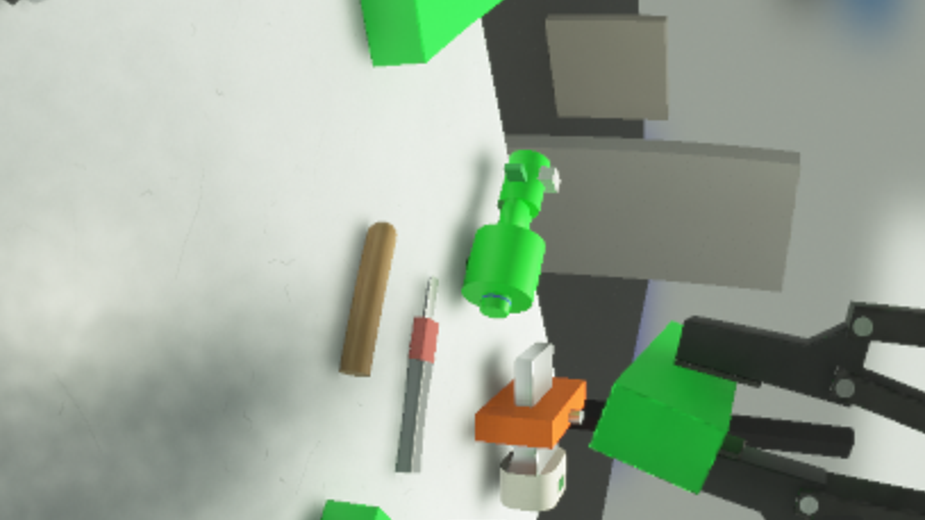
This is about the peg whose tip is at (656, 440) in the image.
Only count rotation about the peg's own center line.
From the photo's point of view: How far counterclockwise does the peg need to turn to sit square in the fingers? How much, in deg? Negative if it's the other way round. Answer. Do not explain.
9.3
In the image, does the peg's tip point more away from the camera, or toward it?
Toward
